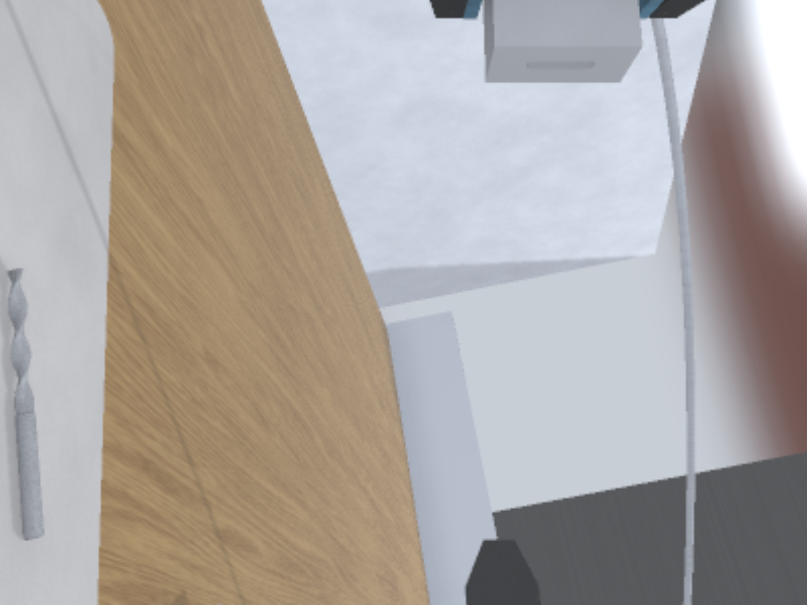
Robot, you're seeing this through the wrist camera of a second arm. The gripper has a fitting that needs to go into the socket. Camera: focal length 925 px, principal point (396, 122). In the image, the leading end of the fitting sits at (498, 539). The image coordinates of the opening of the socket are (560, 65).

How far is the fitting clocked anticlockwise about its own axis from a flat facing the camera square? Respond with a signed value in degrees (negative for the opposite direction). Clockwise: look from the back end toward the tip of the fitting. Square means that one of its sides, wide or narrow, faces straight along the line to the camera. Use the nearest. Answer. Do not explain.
-5.5
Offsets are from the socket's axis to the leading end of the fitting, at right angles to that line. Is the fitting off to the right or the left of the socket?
It's off to the left.
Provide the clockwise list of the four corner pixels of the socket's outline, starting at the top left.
(527, 61), (596, 61), (592, 69), (524, 69)
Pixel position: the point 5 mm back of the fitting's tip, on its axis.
(501, 582)
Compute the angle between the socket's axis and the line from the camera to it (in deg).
68.0°
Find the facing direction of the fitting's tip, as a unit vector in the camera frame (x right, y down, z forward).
[-0.05, -0.96, 0.28]
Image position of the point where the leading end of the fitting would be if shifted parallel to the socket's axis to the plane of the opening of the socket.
(483, 65)
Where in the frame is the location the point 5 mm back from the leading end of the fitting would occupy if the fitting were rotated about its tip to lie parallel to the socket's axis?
(500, 582)
